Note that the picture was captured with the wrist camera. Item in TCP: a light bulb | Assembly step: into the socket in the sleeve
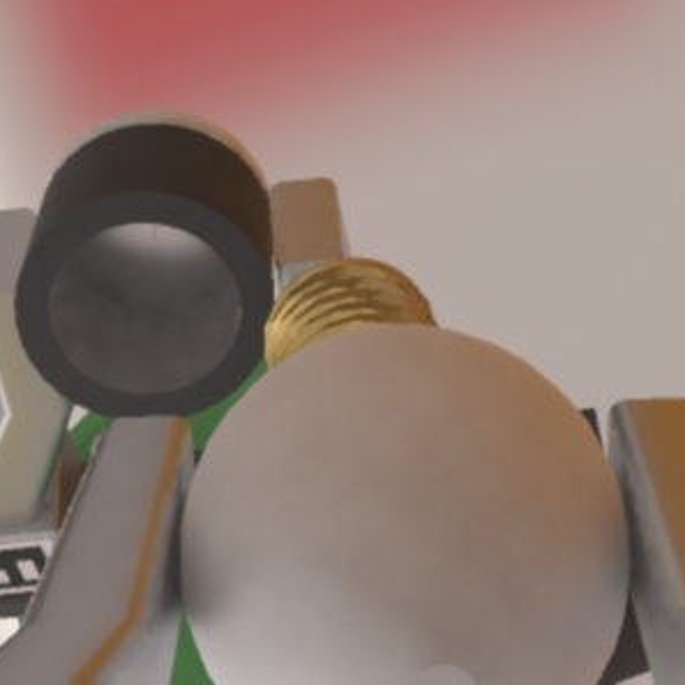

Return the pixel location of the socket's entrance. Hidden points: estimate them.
(145, 310)
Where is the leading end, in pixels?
(348, 331)
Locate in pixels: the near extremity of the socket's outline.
(144, 223)
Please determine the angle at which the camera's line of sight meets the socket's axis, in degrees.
28°
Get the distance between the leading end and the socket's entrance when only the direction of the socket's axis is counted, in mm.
1 mm
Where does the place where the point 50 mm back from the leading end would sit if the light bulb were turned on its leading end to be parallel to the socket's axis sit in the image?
(385, 680)
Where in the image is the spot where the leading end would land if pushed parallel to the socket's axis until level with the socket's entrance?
(348, 328)
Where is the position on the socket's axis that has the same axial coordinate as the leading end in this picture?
(144, 313)
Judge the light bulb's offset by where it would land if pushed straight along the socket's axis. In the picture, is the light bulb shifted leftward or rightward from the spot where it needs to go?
It's shifted rightward.
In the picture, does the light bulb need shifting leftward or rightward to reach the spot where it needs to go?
It needs shifting leftward.
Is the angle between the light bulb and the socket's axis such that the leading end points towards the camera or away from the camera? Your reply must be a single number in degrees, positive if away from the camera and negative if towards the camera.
2
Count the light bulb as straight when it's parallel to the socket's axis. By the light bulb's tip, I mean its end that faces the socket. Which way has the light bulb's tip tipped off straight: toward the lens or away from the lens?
Away from the lens, by 2°.
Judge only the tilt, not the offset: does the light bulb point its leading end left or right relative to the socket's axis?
left
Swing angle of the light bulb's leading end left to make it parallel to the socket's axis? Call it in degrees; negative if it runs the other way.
-3
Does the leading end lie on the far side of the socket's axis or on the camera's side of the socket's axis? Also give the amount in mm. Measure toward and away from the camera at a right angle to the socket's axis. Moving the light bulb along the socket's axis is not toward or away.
far side, 2 mm
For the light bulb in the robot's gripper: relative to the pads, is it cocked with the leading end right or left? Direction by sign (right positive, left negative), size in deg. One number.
-7
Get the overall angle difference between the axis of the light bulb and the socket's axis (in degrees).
4°
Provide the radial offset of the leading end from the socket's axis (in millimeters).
20 mm
